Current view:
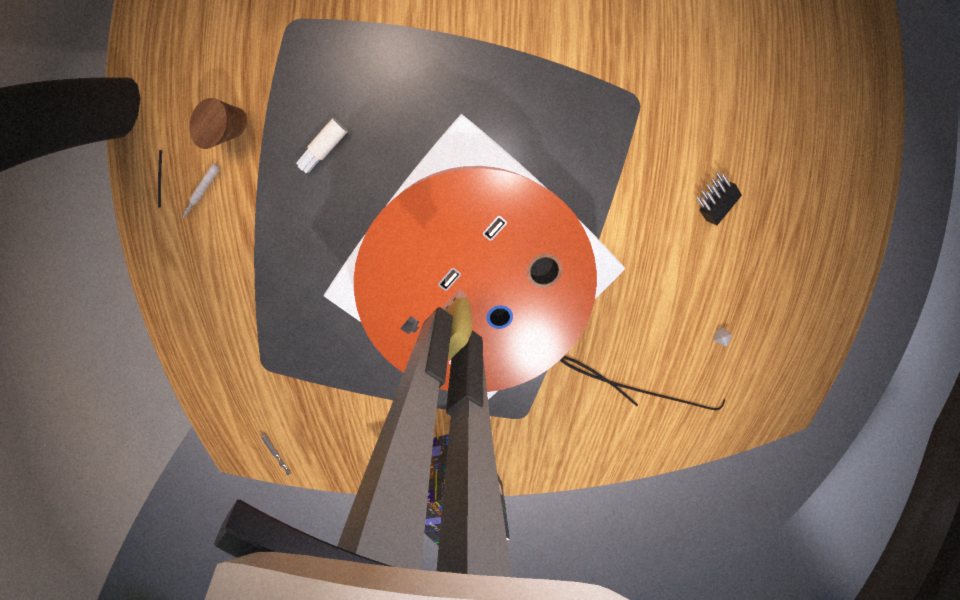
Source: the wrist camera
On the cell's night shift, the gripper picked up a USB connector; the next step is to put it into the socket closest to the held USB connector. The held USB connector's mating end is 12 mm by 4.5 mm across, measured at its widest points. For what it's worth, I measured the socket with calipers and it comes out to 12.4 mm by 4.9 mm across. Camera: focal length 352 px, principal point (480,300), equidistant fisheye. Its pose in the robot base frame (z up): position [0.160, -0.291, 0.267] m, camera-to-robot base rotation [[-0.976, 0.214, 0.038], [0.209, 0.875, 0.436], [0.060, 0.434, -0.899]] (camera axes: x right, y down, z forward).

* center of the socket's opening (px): (449,279)
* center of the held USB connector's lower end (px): (454,300)
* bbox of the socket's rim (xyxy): [439, 269, 459, 289]
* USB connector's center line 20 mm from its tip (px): (453,322)
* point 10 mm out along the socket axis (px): (449,286)
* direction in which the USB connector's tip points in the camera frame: [-0.05, -0.45, 0.89]
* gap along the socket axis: 39.1 mm
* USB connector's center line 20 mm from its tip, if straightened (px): (454,321)
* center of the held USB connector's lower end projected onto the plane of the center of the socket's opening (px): (455,270)
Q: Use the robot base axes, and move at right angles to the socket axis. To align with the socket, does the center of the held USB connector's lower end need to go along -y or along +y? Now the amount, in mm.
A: 4.4 mm +y
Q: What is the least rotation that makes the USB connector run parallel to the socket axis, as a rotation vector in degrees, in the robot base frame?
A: [1, -1, 0]
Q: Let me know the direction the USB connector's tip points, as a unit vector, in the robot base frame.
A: [-0.02, -0.02, -1.00]
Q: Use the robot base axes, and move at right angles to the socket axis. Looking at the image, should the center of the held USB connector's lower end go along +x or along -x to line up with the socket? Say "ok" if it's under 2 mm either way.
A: +x
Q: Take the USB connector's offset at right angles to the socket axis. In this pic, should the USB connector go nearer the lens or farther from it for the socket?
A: Farther
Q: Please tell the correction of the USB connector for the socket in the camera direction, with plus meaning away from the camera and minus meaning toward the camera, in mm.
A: +5.4 mm
